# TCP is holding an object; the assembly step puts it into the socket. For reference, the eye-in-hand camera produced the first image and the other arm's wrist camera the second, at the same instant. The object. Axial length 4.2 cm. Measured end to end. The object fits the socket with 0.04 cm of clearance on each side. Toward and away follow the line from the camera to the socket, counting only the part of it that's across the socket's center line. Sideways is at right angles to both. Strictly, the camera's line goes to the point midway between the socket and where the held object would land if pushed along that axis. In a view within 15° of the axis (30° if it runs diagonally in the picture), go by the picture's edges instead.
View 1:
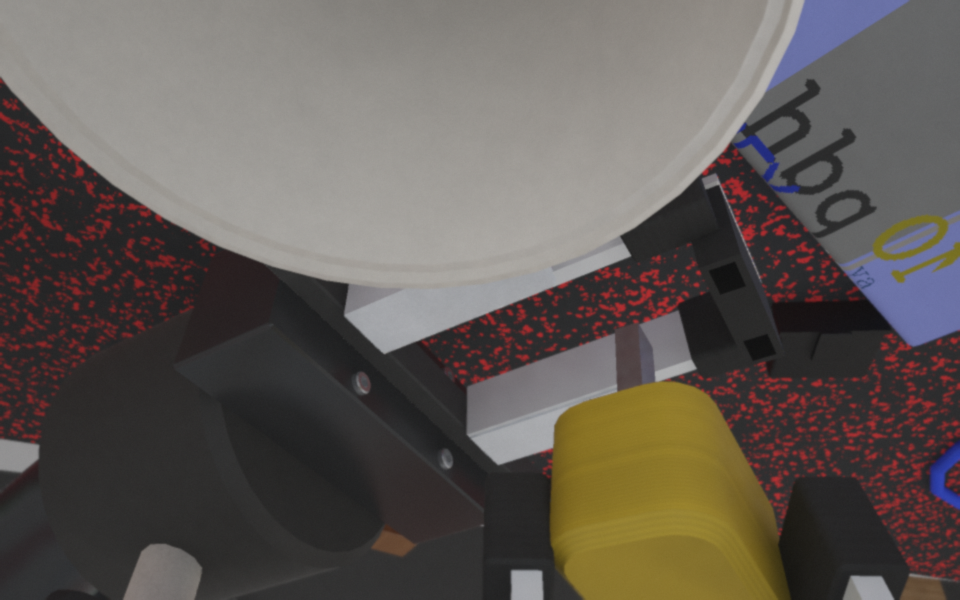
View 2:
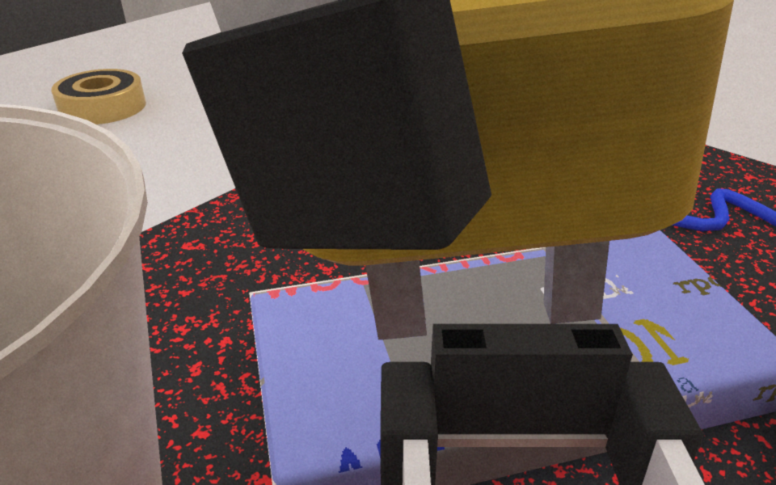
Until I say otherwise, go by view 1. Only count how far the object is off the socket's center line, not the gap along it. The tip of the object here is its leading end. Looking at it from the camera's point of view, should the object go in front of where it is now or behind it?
behind
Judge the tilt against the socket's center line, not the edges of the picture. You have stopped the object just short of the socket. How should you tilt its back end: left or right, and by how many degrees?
Right, 3°
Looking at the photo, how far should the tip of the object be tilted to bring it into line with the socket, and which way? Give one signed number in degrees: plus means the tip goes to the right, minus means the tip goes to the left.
-3°
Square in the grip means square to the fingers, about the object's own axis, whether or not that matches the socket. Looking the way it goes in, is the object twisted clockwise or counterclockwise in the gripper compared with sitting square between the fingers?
It's twisted counterclockwise in the gripper.
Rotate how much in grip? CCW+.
-29°
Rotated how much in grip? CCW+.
+29°
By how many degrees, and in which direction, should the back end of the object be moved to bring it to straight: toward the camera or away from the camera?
6°, away from the camera
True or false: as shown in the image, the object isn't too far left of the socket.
False
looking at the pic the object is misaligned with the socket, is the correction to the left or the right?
to the right
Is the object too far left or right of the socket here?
left
